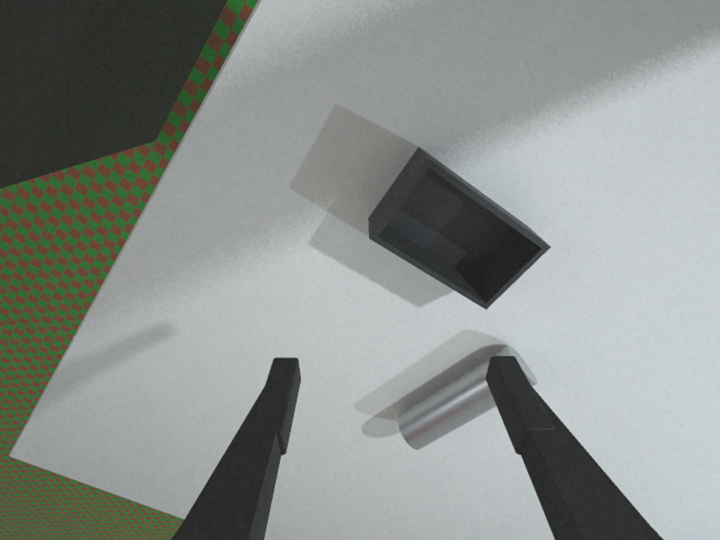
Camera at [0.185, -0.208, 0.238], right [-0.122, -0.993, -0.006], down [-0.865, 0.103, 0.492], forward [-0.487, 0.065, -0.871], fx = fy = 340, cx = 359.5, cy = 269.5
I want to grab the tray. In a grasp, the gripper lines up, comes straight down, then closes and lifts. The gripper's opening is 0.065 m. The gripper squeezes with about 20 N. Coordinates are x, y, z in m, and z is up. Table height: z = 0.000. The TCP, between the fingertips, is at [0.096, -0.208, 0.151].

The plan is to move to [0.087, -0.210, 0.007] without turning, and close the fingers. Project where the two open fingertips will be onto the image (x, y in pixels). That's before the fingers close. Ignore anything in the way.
[336, 230] and [425, 230]

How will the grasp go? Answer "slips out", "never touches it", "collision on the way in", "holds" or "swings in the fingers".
holds

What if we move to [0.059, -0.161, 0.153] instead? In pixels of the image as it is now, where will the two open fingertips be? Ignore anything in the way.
[203, 448] and [363, 447]

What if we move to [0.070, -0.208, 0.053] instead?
[333, 284] and [435, 284]

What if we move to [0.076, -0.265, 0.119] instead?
[443, 337] and [589, 336]

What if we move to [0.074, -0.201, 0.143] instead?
[297, 394] and [458, 393]

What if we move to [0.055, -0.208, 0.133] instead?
[325, 404] and [468, 404]

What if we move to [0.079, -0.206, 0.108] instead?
[315, 328] and [450, 327]

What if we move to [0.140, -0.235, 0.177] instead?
[362, 301] and [666, 299]

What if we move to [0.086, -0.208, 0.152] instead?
[305, 391] and [486, 390]
